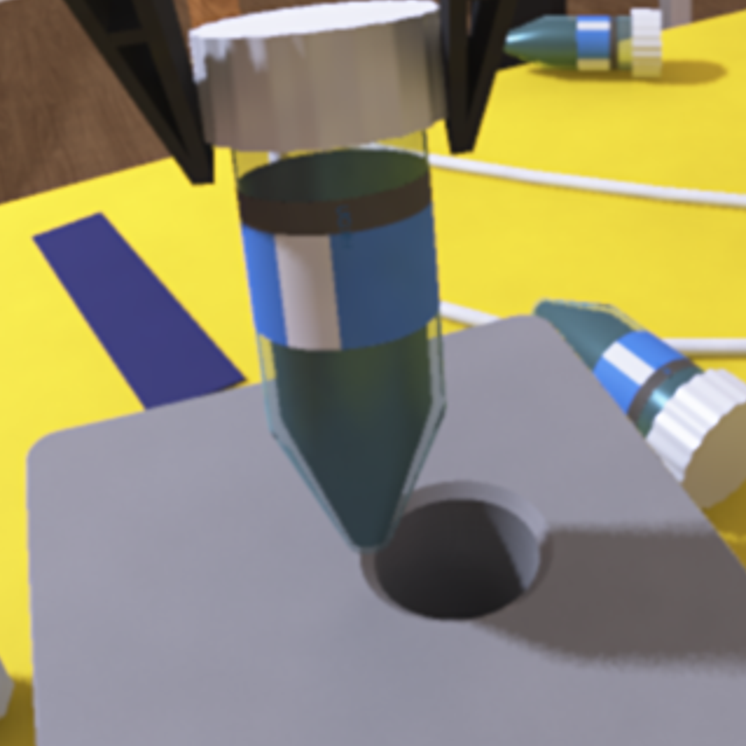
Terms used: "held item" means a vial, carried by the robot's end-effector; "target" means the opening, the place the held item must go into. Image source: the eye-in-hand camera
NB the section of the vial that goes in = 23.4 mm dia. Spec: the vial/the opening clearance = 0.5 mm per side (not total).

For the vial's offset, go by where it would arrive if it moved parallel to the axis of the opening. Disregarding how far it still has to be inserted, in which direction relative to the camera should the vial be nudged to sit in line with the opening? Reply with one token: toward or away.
away

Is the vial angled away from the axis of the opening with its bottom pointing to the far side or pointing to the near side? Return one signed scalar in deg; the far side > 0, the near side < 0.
-11.6

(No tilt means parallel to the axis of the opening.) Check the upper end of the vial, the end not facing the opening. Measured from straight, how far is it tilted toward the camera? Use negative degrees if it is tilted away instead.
-11.6°
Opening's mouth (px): (456, 547)
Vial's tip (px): (368, 541)
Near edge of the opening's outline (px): (464, 611)
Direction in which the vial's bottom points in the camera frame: [0.12, 0.95, 0.28]
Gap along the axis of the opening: 7 mm
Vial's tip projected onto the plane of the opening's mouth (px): (372, 573)
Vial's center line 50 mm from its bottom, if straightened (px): (326, 233)
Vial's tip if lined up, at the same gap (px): (454, 515)
